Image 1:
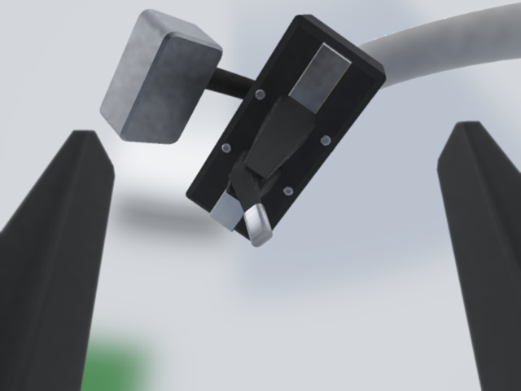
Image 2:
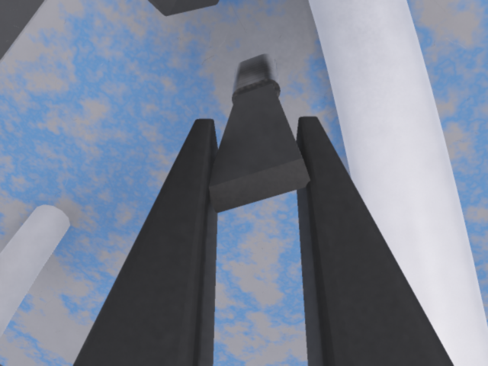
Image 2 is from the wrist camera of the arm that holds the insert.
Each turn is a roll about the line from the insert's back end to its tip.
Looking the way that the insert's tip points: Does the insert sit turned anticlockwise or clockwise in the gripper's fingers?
Anticlockwise
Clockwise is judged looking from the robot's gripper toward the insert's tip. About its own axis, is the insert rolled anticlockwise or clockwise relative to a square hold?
Anticlockwise
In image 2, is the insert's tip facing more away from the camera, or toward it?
Away
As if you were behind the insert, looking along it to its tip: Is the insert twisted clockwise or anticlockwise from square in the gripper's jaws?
Anticlockwise
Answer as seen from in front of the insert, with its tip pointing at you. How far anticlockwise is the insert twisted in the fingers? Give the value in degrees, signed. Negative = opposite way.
-19
